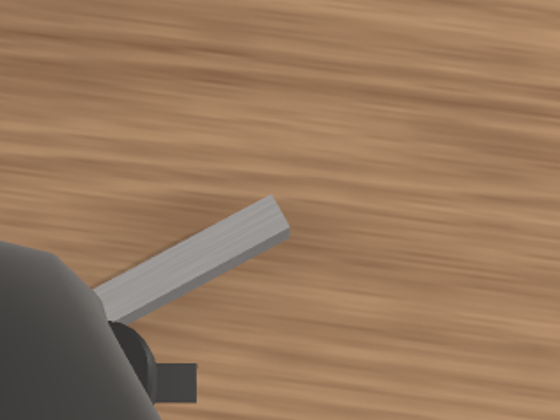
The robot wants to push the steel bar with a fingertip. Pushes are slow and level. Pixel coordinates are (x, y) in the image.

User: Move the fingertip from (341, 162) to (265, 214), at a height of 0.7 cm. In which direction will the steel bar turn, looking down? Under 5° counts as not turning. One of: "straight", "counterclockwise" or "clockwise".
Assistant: straight
